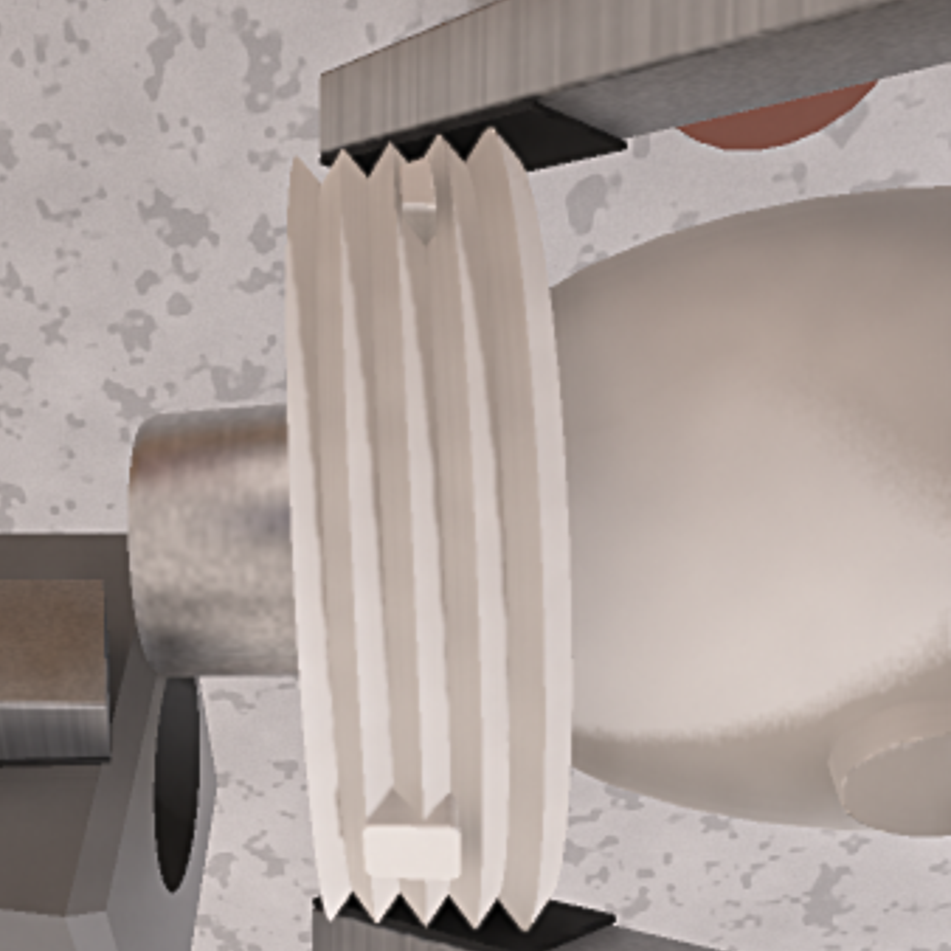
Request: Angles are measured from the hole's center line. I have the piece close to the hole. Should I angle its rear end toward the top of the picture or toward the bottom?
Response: Bottom

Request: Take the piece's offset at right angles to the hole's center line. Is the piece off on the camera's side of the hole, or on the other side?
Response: the camera's side

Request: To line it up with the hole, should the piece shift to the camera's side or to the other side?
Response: the other side

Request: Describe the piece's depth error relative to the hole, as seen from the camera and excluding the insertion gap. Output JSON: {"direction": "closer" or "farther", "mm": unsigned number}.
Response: {"direction": "closer", "mm": 16}

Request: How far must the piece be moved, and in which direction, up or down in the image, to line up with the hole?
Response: 18 mm down

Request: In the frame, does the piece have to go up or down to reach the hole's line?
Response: It has to go down in the frame.

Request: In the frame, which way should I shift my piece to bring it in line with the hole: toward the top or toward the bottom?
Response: bottom

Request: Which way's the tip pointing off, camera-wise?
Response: Toward the camera.

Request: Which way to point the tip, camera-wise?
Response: Away from the camera.
